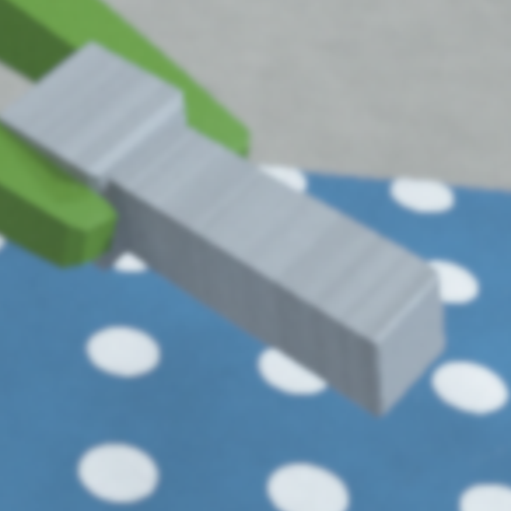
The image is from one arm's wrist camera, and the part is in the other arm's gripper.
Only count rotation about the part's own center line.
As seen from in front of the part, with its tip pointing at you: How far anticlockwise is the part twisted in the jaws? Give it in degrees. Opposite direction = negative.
17
